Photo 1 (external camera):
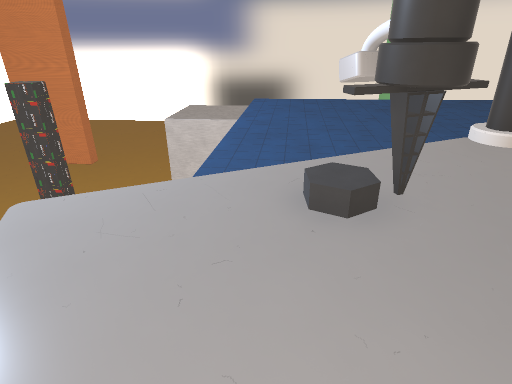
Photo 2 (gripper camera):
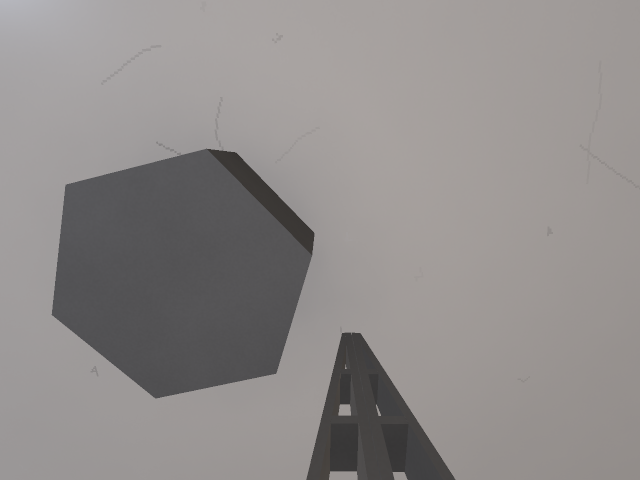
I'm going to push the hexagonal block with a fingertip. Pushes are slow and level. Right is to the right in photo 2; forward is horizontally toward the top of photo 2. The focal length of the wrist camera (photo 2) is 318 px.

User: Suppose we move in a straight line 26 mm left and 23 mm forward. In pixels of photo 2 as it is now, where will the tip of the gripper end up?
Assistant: (274, 278)

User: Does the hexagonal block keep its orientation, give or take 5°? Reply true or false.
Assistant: false

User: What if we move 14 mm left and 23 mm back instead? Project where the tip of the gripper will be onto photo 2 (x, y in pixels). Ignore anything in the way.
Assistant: (311, 397)

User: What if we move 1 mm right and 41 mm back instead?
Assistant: (351, 437)
